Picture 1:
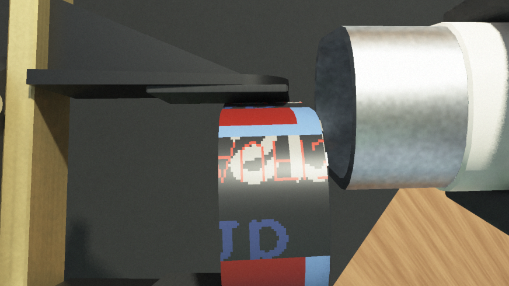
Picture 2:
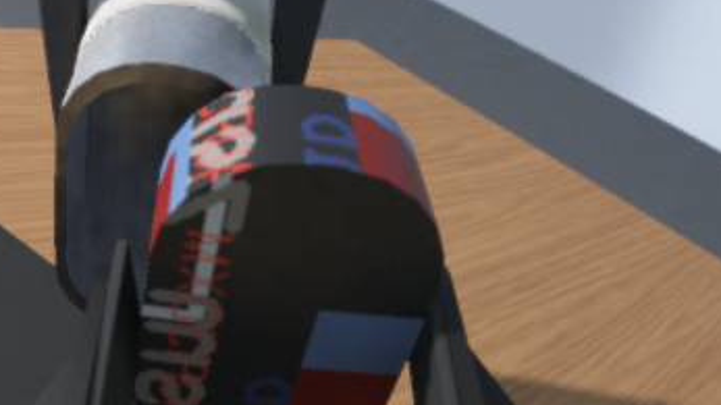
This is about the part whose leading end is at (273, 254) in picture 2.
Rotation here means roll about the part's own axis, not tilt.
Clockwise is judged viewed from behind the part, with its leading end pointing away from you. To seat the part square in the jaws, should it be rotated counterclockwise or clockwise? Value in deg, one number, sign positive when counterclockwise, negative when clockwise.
+11
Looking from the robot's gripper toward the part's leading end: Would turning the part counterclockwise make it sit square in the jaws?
Yes
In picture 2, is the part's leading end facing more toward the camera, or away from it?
Away
